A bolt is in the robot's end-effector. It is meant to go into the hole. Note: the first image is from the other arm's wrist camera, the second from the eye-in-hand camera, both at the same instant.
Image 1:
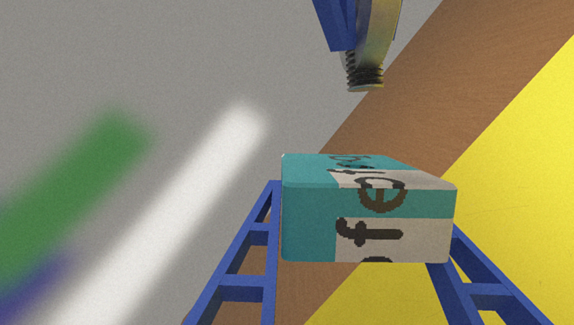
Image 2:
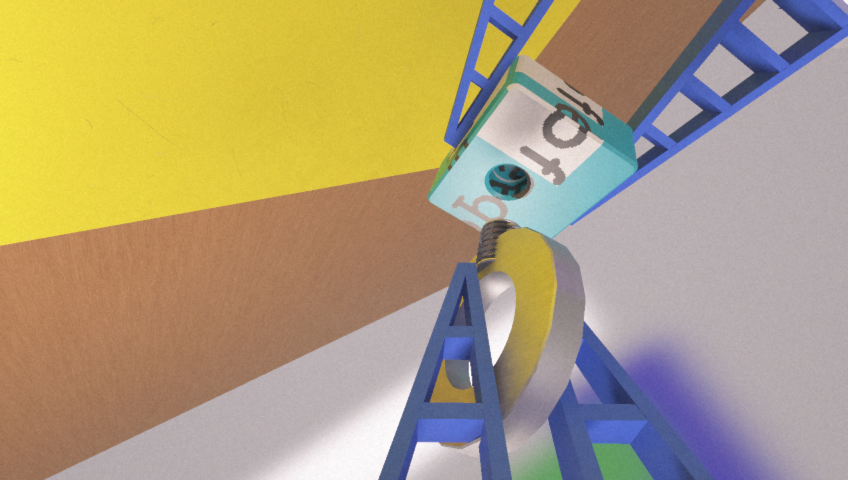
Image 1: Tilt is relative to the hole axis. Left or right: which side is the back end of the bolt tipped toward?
Left
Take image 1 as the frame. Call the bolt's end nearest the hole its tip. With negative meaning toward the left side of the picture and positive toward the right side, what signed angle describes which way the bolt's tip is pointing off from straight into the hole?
+6°
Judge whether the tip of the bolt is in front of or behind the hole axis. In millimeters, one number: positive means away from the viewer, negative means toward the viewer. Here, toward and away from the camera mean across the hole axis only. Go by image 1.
-2.1
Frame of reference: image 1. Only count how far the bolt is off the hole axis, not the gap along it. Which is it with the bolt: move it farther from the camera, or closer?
Move it farther from the camera, 2.1 mm.
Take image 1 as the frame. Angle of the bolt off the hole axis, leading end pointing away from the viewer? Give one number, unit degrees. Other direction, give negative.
-2
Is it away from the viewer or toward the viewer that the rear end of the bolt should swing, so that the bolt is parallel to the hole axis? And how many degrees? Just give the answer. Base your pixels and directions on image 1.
toward, 2 deg
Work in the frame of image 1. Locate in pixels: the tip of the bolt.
[365, 89]
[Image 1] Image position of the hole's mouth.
[359, 164]
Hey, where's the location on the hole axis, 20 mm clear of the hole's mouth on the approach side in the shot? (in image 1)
[363, 94]
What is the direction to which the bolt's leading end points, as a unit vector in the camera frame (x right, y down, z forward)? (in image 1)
[0.08, 0.99, 0.11]
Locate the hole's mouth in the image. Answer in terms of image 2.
[507, 182]
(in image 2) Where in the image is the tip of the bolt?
[502, 231]
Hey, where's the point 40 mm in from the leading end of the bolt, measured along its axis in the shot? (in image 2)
[481, 405]
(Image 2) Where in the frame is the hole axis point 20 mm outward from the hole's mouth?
[496, 232]
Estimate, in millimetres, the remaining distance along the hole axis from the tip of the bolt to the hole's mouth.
21.0 mm
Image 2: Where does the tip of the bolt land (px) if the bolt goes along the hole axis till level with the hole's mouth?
[512, 178]
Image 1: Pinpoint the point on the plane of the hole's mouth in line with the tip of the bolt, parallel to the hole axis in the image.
[359, 165]
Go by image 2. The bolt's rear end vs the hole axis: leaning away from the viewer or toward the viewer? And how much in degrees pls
away, 6 deg
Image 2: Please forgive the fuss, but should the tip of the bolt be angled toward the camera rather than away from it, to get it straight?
No
